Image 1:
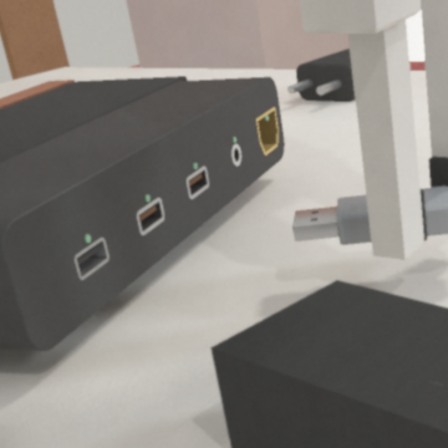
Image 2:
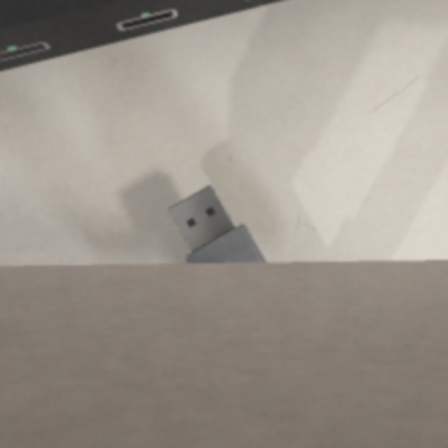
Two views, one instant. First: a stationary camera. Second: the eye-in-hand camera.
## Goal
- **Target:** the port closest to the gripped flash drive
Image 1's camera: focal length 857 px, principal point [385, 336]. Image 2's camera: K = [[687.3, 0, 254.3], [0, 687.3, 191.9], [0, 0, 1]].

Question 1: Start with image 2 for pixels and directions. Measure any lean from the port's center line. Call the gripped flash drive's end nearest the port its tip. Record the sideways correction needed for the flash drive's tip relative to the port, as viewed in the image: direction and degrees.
Right, 15°

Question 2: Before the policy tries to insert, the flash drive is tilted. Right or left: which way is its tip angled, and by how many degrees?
Left, 15 degrees

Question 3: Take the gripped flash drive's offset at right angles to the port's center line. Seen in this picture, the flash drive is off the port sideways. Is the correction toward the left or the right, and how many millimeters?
Toward the right, 1 mm

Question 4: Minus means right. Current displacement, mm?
1 mm

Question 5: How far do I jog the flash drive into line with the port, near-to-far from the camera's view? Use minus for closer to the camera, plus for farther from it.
-3 mm

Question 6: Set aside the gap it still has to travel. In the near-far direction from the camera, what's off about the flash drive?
It's too far from the camera.

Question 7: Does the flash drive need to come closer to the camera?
Yes.
